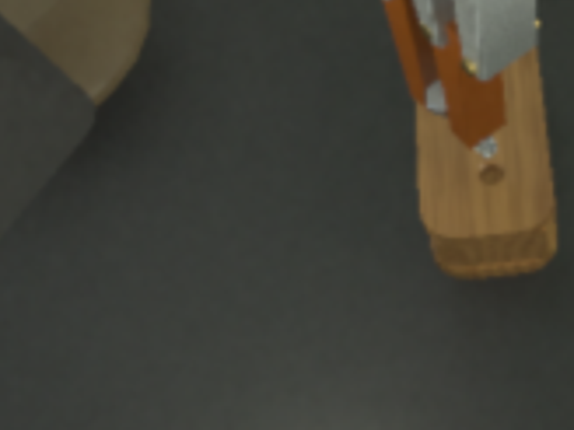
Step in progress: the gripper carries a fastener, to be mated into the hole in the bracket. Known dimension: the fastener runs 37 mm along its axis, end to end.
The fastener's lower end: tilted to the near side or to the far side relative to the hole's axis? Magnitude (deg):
5° to the far side

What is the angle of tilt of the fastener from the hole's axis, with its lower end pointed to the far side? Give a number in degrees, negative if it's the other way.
5

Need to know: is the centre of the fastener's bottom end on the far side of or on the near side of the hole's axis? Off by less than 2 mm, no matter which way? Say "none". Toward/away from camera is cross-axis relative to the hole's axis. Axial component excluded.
far side

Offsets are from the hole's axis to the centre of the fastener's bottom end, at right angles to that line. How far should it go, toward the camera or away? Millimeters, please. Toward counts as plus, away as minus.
+3.6 mm

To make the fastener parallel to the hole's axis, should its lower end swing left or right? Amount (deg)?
17° left

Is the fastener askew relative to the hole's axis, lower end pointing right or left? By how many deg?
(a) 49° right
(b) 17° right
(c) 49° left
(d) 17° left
b

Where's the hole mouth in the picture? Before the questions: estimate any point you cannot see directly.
(491, 172)

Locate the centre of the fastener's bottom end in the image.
(488, 148)

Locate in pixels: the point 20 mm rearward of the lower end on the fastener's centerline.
(463, 120)

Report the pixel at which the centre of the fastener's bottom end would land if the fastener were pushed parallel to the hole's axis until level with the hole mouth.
(490, 162)

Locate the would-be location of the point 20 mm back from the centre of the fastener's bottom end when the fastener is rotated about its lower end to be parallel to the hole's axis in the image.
(482, 110)
